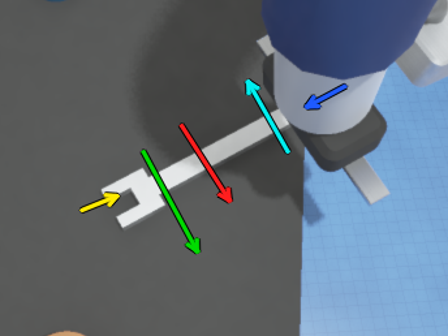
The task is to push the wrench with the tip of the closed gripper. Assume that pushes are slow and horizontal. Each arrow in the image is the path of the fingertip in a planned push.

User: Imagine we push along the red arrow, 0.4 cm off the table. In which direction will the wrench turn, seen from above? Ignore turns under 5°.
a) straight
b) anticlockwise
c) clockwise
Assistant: b
